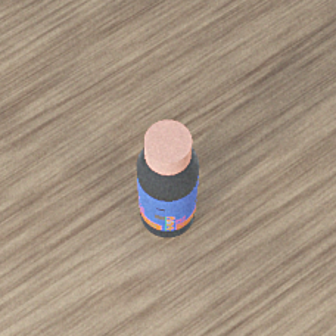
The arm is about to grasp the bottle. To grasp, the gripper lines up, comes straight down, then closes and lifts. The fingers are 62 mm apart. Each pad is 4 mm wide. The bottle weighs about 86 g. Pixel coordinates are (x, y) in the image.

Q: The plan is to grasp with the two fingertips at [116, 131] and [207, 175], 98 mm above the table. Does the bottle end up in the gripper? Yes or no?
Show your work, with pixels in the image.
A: Way in: clear.
The fingers overlap it by 17 mm from their tips.
Width at the pads: 28 mm
Once gripped, the pads press on it head-on.
Weight: about 86 g
Center of mass: [167, 183], 2 mm horizontally from the middle of where it's gripped
The pads can hold that.
Answer: Yes
